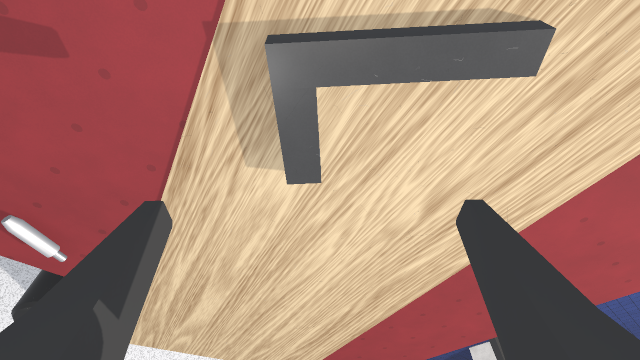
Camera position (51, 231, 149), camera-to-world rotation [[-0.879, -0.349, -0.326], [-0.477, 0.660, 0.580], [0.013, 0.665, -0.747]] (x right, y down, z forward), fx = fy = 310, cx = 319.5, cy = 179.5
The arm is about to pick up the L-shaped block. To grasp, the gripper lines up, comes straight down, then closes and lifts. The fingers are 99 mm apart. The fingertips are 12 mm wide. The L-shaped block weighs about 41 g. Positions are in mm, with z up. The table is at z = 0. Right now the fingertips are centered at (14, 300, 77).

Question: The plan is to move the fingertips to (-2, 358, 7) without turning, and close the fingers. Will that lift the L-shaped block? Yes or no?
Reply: No

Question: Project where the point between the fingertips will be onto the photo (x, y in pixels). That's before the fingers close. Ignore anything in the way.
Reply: (294, 192)

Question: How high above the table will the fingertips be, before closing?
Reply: 7 mm

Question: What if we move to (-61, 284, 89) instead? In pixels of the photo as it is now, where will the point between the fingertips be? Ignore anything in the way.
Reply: (521, 273)

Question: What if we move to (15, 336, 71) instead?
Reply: (272, 251)

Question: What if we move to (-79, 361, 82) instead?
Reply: (414, 341)

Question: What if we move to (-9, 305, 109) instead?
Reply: (374, 325)

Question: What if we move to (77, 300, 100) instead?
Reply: (58, 196)

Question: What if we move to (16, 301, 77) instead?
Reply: (308, 211)

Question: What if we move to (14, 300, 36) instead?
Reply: (315, 141)
